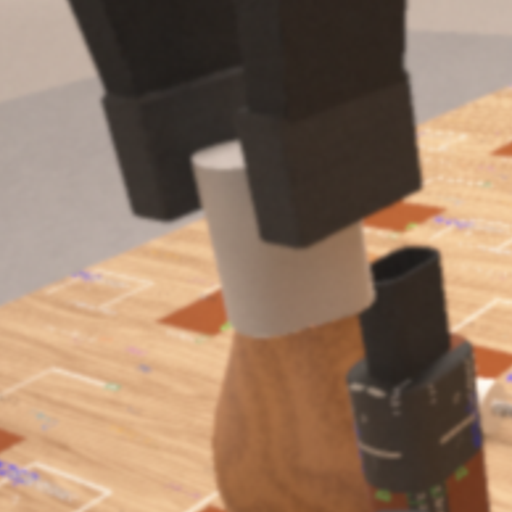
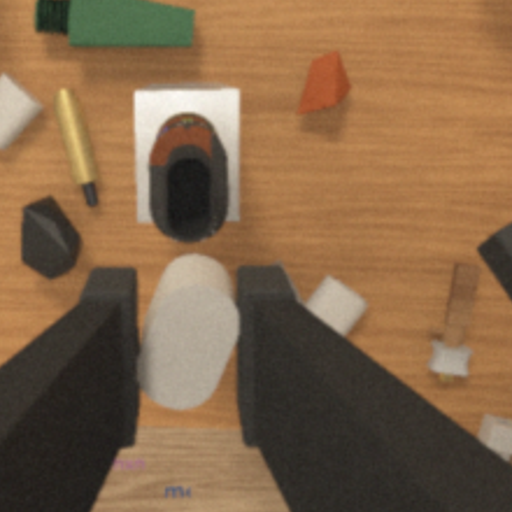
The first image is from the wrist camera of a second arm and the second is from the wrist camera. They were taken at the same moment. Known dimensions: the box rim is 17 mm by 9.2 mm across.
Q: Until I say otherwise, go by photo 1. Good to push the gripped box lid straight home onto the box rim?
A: No. Twist the gripped box lid 23° anticlockwise, as seen from its tail end. Move the gripped box lid 15.2 mm to the right and 14.5 mm away from the viewer. Then push it straight on.
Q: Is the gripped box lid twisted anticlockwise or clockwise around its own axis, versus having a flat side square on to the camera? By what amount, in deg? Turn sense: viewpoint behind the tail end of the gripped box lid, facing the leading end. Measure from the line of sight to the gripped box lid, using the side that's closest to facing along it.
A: Anticlockwise, 20°
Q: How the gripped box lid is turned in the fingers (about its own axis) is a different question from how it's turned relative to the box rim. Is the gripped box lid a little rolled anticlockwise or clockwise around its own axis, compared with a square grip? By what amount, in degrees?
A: Clockwise, 23°
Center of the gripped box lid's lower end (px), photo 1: (303, 310)
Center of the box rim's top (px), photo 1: (396, 263)
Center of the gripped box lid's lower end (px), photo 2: (187, 308)
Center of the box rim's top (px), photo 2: (189, 197)
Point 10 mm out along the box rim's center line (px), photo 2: (189, 206)
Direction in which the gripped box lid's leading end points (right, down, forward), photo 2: [0.03, -0.15, 0.99]
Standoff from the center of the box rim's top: 0.5 mm
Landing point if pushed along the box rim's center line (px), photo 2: (187, 307)
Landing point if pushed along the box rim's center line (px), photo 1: (303, 313)
